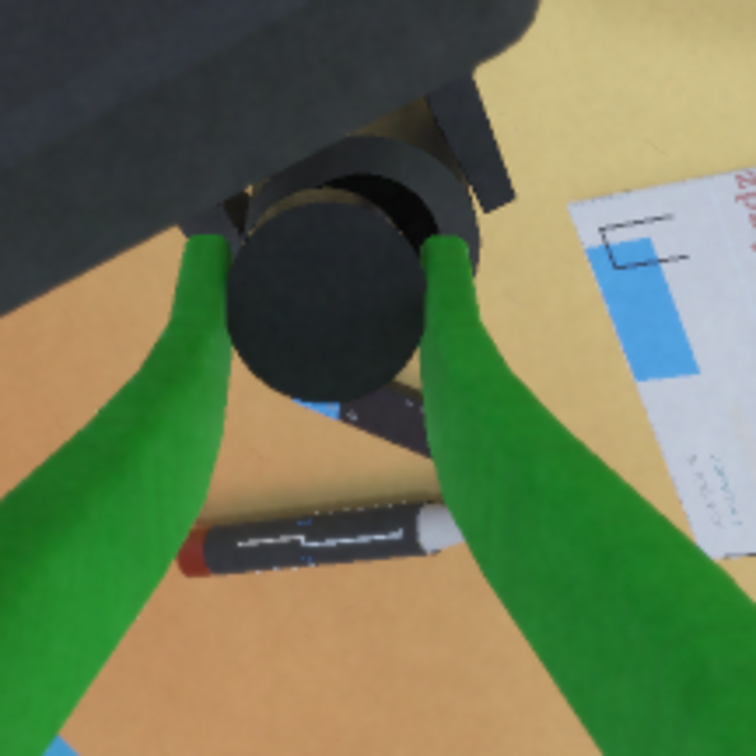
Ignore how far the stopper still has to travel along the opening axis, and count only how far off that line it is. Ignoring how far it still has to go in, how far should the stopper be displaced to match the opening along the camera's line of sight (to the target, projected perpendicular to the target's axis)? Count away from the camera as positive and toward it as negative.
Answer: +0.8 mm
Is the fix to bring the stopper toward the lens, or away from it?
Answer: Away from the lens, 0.8 mm.
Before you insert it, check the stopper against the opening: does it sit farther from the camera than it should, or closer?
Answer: Closer
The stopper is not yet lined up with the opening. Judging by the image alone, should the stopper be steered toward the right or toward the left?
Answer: Toward the right
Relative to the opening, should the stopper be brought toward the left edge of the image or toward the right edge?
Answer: It should be brought toward the right edge.
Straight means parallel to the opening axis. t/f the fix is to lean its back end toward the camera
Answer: false
